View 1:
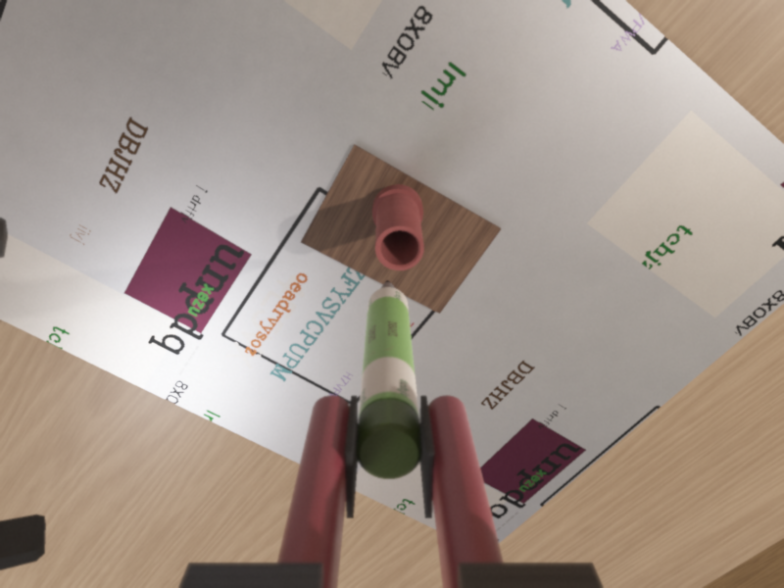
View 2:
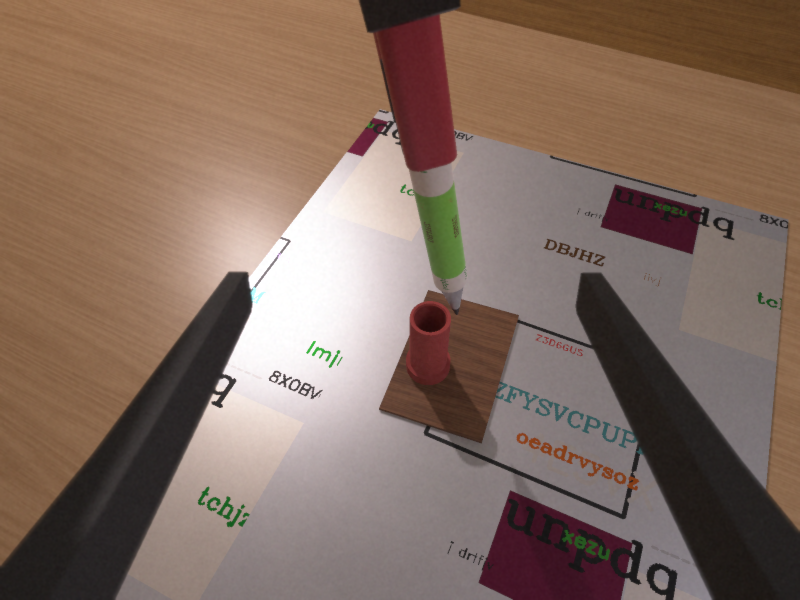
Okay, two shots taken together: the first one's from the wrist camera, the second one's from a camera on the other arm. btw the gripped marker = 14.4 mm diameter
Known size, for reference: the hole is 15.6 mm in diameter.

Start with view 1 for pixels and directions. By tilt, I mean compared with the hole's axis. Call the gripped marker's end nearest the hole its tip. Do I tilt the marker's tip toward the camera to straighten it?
Yes.
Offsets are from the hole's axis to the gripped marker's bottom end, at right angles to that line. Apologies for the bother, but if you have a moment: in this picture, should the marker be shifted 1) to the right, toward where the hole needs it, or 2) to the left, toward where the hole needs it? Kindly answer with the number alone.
1
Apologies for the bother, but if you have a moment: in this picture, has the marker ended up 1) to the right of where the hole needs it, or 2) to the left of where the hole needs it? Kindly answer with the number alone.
2
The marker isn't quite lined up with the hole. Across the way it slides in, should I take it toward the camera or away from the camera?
toward
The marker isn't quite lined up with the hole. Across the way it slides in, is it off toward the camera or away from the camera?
away
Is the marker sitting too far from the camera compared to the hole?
Yes
